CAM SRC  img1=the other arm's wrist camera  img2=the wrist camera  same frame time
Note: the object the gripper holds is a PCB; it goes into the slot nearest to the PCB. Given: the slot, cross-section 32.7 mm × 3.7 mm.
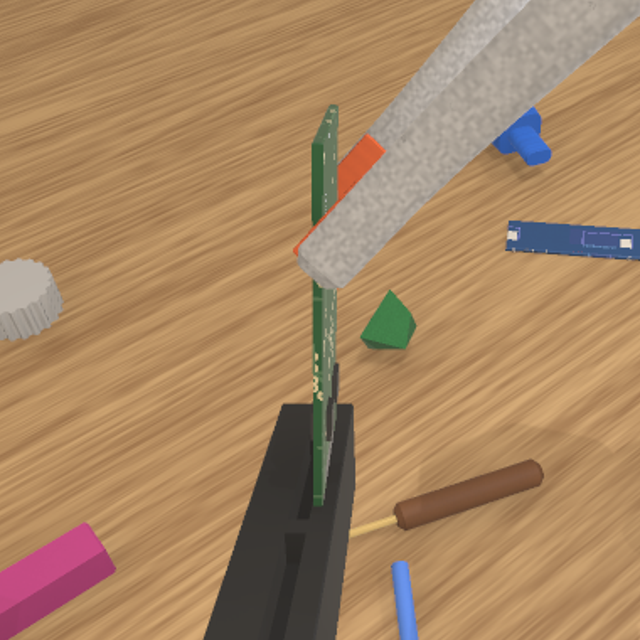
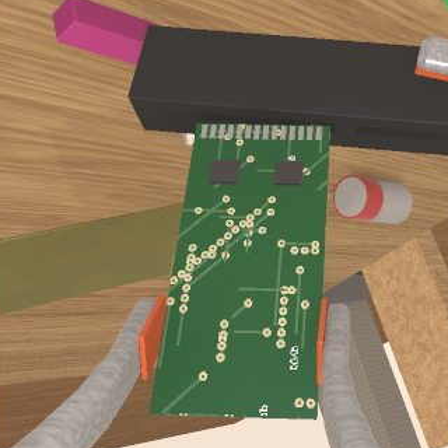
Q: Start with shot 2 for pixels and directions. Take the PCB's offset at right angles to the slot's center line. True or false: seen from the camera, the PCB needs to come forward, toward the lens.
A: False

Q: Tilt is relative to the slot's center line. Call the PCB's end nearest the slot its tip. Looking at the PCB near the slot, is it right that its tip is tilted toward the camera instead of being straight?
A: No

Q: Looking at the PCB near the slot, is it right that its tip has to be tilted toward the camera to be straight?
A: Yes

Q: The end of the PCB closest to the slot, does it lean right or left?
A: It leans left.

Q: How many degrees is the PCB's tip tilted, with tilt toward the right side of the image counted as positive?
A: -3°
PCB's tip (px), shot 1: [325, 459]
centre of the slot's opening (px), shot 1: [309, 473]
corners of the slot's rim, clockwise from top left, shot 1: [309, 434], [327, 434], [309, 519], [287, 519]
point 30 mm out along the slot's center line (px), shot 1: [300, 323]
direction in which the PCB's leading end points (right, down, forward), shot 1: [-0.05, 0.88, 0.46]
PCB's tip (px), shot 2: [263, 125]
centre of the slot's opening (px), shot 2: [267, 122]
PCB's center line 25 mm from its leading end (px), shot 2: [253, 227]
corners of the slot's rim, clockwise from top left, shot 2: [198, 112], [337, 124], [337, 131], [200, 120]
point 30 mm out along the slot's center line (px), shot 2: [247, 244]
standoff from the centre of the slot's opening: 2.7 mm
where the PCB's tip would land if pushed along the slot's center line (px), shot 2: [265, 115]
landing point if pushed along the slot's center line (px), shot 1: [326, 472]
